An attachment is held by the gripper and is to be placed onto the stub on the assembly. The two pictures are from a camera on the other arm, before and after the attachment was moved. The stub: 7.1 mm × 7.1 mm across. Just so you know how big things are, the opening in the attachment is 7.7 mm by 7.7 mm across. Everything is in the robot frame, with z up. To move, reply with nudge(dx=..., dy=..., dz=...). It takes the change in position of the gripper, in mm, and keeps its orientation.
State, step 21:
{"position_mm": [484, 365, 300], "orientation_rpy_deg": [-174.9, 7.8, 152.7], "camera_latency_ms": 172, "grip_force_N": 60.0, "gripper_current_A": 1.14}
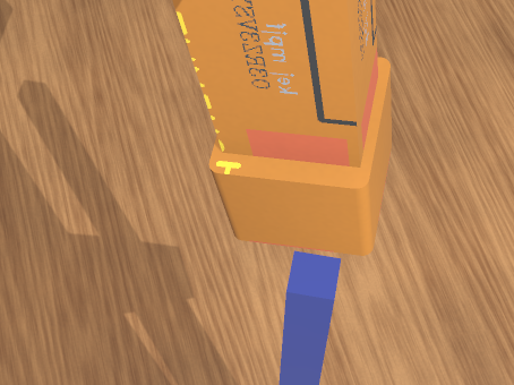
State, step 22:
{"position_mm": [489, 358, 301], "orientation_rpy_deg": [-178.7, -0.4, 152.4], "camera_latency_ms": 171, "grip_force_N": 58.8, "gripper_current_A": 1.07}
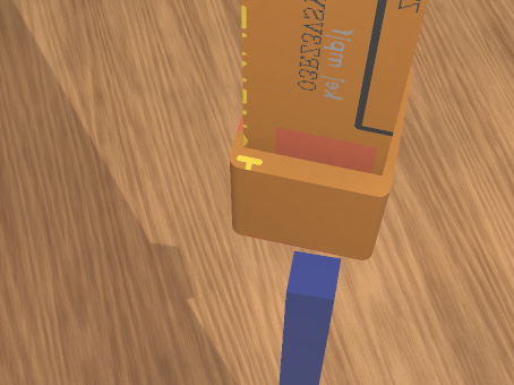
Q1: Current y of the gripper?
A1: 358

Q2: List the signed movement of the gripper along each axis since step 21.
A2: [5, -7, 1]

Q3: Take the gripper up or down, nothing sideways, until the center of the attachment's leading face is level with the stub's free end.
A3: nudge(dx=0, dy=0, dz=-25)
